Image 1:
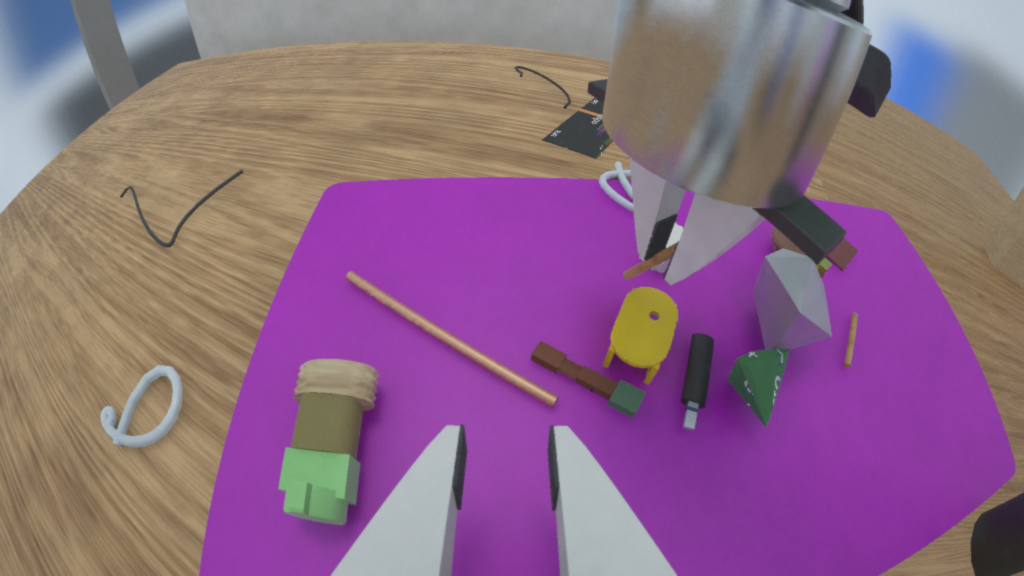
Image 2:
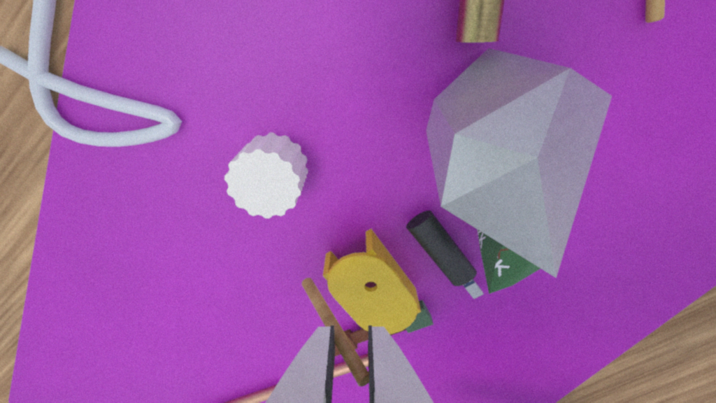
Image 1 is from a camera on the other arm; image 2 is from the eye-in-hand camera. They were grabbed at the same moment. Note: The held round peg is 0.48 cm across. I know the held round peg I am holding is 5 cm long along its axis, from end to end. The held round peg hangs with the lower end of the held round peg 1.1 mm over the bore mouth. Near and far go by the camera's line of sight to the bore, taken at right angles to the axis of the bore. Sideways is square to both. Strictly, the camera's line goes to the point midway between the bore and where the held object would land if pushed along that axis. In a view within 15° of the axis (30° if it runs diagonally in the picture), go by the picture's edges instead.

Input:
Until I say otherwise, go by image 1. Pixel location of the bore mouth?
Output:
(654, 315)

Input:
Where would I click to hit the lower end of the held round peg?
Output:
(626, 275)

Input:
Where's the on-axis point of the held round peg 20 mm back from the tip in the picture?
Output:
(645, 265)

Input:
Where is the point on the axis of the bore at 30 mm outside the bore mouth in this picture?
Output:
(672, 276)

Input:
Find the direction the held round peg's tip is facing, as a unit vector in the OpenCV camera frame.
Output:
[-0.20, 0.22, 0.95]

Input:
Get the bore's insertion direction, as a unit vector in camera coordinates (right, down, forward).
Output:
[-0.01, 0.64, 0.77]

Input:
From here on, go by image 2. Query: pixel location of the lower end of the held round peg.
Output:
(306, 281)

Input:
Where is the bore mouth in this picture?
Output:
(370, 286)

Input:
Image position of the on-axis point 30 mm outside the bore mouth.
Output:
(373, 344)

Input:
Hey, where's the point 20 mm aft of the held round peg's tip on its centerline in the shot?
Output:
(326, 314)

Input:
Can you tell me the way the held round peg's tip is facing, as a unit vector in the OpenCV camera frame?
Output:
[-0.48, -0.46, 0.75]

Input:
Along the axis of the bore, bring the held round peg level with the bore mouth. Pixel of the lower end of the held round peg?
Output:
(307, 279)

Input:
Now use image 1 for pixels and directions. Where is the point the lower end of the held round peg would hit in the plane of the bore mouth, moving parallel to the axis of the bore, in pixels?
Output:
(626, 276)

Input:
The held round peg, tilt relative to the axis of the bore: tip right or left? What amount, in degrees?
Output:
22.2° left

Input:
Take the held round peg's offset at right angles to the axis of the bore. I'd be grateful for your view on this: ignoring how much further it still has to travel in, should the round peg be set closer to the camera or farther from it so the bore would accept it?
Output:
closer

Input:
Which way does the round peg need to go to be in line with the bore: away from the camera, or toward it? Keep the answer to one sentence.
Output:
It needs to go toward the camera.

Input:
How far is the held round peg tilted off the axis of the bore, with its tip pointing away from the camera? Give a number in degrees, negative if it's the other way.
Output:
19.3

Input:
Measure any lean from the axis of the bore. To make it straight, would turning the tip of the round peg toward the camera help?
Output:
Yes

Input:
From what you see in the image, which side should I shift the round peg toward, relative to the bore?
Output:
The right
